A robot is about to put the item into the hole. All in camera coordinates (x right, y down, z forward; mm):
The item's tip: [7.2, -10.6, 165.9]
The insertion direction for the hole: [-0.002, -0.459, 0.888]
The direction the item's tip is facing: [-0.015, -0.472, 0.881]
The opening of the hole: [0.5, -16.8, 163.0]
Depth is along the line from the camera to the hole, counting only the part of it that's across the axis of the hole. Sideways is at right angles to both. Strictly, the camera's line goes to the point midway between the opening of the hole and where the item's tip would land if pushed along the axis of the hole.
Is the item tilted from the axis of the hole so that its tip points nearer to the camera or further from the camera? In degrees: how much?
0.9 degrees nearer
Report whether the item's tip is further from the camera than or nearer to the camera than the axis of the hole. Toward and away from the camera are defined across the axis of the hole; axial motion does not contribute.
Further
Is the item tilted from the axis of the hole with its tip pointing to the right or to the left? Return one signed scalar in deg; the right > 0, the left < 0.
-0.7
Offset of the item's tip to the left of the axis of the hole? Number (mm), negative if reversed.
-6
